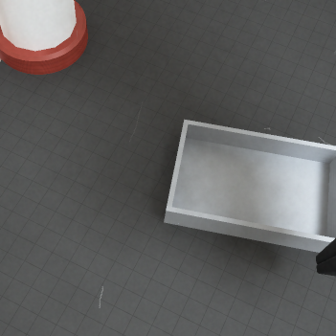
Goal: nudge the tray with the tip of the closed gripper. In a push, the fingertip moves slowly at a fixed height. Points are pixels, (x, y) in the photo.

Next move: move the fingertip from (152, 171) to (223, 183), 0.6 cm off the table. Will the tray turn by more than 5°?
No.
